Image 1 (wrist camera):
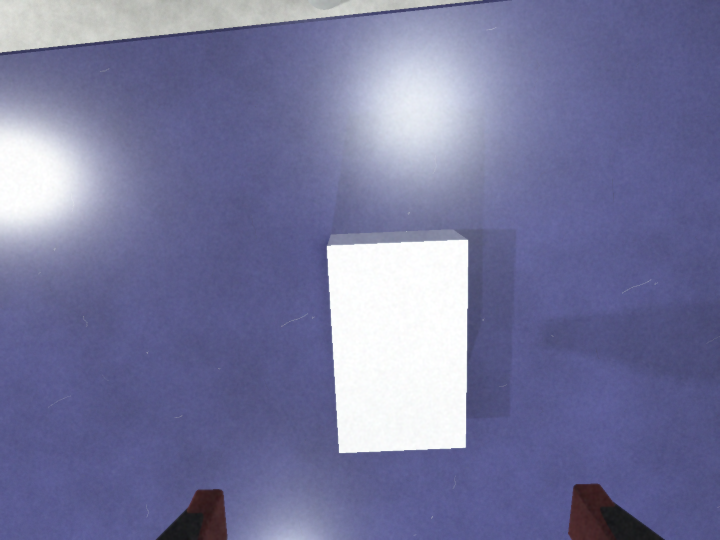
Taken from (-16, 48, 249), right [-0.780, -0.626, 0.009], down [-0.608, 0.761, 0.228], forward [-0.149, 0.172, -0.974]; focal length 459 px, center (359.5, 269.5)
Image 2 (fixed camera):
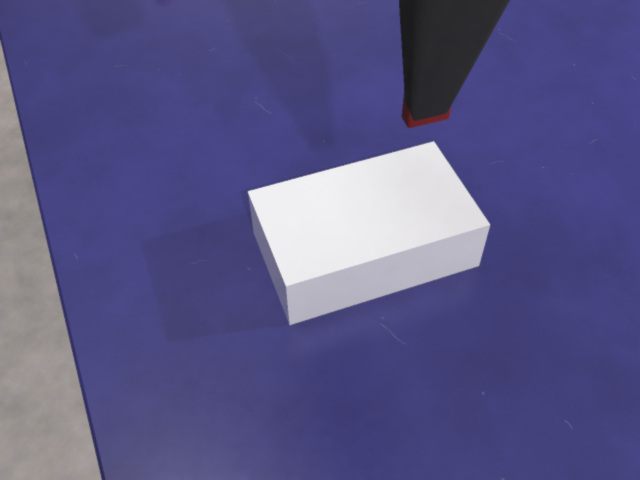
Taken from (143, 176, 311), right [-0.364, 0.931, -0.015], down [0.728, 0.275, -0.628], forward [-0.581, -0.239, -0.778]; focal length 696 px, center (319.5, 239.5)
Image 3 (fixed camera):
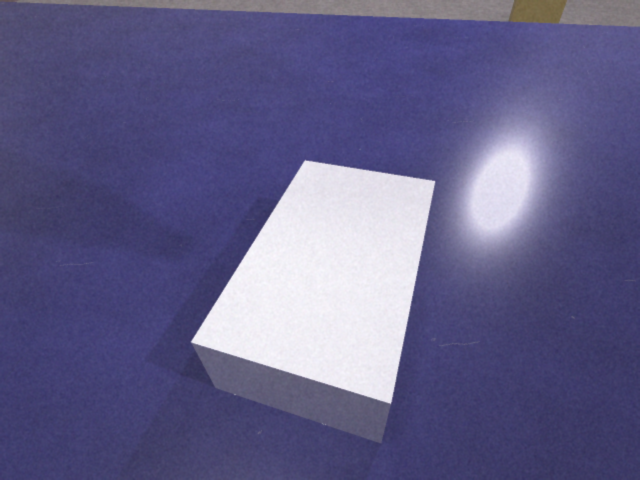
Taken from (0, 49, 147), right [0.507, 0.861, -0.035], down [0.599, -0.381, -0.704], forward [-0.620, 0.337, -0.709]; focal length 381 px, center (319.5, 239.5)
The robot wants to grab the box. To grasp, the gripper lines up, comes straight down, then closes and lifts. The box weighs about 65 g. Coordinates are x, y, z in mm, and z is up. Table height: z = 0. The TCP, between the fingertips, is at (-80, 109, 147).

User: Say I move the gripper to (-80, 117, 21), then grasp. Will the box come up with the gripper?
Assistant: No

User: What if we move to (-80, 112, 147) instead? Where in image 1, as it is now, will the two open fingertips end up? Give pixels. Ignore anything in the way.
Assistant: (219, 521) and (562, 516)

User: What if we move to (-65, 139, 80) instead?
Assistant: (200, 421) and (418, 418)
